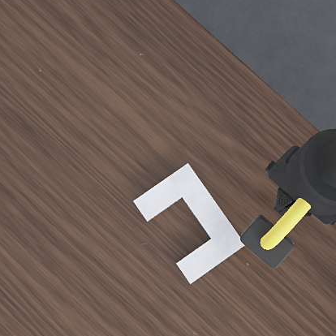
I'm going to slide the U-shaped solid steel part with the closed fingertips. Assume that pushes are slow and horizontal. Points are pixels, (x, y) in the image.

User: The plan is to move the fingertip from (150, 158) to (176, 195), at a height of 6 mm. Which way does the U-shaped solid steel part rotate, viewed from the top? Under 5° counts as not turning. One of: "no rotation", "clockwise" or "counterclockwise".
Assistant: no rotation
